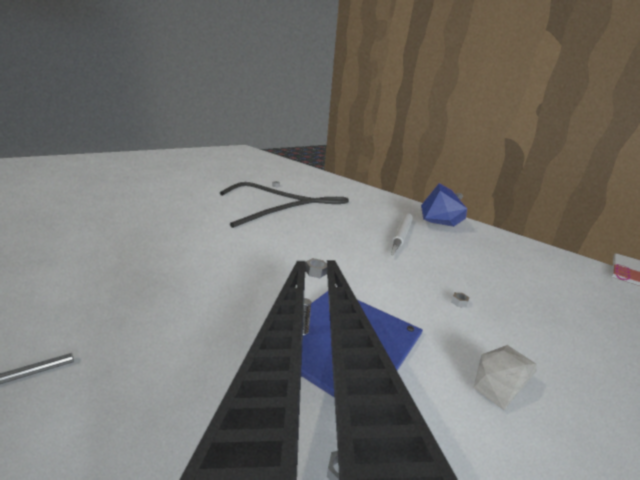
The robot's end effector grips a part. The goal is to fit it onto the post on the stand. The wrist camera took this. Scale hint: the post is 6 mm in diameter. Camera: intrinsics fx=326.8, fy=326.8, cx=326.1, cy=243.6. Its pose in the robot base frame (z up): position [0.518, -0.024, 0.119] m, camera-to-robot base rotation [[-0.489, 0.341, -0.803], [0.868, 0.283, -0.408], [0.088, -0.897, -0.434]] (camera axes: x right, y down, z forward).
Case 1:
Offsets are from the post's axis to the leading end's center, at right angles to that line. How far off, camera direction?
2.7 mm too far from the camera.
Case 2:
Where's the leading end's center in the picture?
(315, 272)
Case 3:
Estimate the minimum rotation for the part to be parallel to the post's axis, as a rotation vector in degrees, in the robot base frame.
[4, 5, 0]
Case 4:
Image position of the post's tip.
(305, 301)
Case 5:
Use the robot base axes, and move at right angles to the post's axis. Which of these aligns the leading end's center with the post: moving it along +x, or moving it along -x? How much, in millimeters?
+x, 4.1 mm
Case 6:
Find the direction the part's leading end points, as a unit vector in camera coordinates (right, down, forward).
[-0.19, 0.90, 0.39]
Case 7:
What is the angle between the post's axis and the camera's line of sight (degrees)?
54°
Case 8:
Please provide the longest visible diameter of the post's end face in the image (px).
12 px
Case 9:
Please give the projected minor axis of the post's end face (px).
7 px
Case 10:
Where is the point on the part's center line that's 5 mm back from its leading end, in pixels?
(317, 263)
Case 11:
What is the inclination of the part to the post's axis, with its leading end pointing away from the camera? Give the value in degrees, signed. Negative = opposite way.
-2
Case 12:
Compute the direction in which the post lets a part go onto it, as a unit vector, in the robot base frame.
[0.00, 0.00, -1.00]
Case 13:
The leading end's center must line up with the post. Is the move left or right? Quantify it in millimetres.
left, 3.7 mm
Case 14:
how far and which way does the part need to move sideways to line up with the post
3.7 mm left
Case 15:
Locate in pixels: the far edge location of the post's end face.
(305, 297)
